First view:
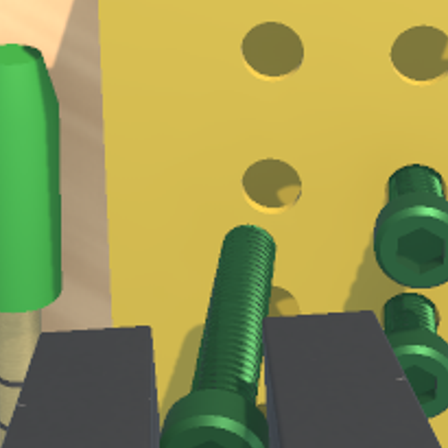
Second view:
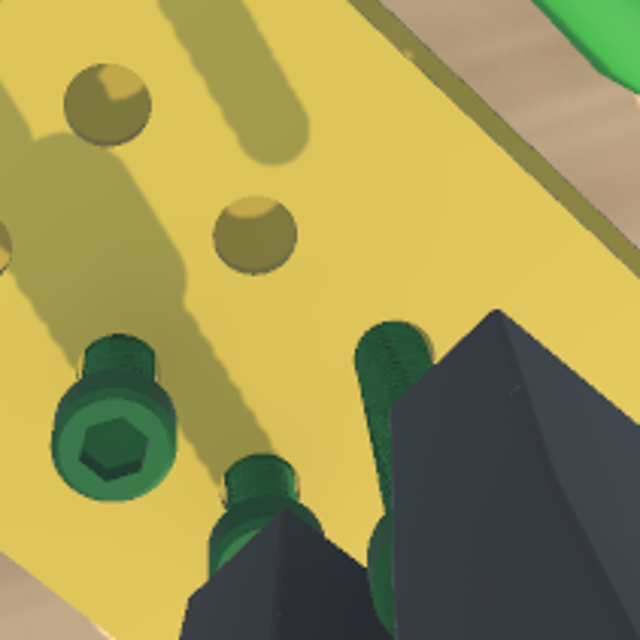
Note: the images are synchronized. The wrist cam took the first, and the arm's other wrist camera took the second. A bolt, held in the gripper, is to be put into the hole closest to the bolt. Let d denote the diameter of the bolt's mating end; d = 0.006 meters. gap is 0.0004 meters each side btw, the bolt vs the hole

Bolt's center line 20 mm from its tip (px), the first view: [230, 354]
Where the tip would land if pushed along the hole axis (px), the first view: [255, 214]
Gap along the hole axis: 8 mm
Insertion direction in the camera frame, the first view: [0.13, -0.35, 0.93]
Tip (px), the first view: [249, 247]
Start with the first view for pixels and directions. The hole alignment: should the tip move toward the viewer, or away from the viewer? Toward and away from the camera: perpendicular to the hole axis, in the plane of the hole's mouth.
Toward
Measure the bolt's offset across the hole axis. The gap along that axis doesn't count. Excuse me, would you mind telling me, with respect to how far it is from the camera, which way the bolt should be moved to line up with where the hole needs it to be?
Nearer the camera
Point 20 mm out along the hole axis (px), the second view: [428, 471]
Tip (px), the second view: [391, 354]
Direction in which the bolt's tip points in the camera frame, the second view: [-0.11, -0.23, 0.97]
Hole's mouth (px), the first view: [271, 186]
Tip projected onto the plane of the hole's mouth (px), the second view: [379, 316]
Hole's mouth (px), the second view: [394, 358]
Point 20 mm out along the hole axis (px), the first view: [257, 274]
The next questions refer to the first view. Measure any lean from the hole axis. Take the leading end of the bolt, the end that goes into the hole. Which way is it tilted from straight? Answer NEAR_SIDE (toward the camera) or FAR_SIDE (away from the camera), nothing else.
NEAR_SIDE
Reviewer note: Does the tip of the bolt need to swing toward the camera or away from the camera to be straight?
The tip needs to swing 2° away from the camera.
